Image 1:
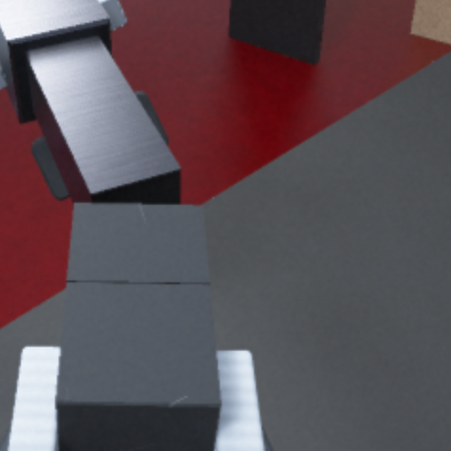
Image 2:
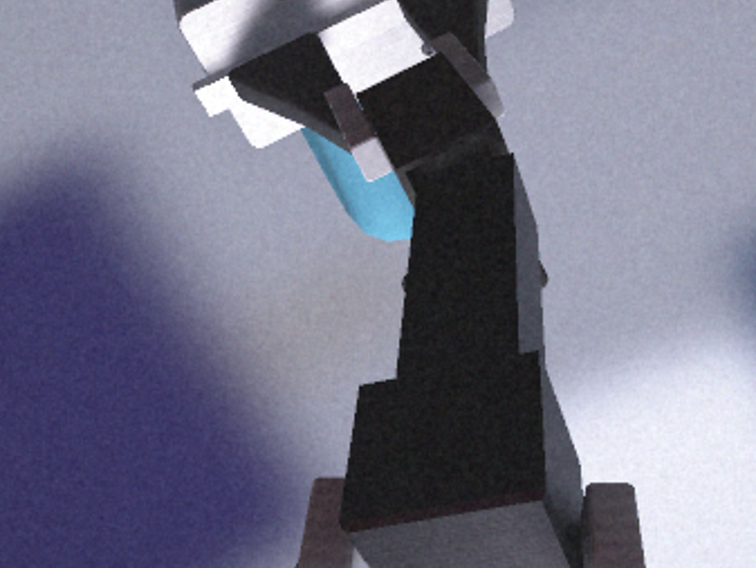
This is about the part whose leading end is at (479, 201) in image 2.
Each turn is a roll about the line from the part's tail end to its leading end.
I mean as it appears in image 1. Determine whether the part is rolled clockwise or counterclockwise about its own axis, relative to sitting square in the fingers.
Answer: clockwise
